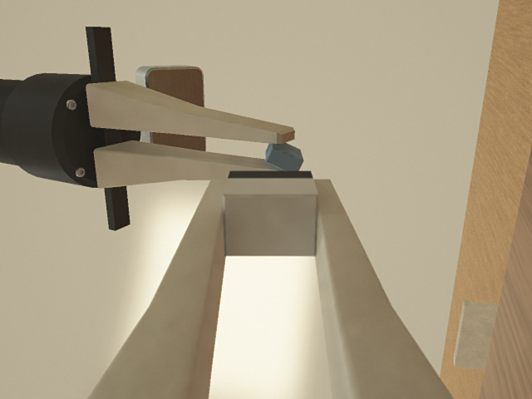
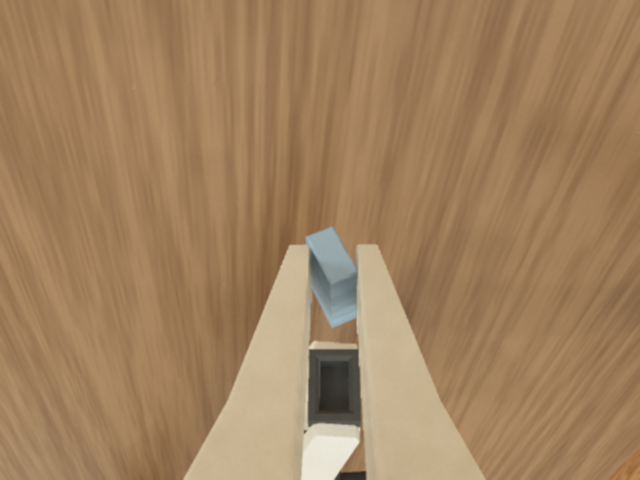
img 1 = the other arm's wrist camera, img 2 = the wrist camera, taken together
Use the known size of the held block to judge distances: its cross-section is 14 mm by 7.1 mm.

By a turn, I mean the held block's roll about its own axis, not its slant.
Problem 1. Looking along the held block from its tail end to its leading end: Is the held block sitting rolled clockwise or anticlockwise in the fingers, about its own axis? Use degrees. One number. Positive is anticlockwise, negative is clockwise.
25
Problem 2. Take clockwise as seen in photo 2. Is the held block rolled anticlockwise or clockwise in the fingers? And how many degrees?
25 deg anticlockwise
